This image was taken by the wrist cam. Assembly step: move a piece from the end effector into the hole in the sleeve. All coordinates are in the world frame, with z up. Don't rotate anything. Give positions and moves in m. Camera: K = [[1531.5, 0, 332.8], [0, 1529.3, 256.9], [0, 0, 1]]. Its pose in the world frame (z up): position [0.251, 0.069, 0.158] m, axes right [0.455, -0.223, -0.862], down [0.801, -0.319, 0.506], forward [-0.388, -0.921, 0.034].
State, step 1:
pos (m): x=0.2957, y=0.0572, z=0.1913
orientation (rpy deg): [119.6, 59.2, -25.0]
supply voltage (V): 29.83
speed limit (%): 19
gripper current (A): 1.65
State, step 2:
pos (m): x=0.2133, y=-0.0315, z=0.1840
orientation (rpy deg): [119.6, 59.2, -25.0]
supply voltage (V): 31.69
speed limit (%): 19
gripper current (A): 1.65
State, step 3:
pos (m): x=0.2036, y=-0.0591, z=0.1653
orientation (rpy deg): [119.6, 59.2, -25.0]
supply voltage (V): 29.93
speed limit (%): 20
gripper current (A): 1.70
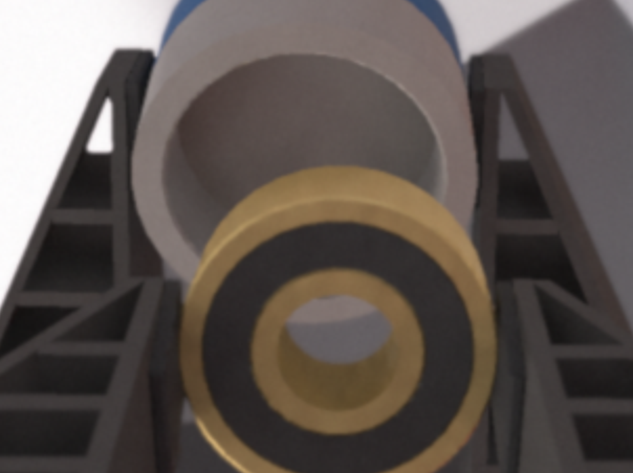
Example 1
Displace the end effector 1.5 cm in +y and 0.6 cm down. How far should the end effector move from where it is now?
x=0.0000, y=0.0150, z=-0.0060

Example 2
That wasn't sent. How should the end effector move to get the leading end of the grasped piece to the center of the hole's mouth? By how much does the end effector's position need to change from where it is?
x=-0.0163, y=-0.0061, z=-0.0029

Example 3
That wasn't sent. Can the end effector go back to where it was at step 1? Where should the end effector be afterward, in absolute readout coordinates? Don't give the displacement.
x=0.2957, y=0.0572, z=0.1913
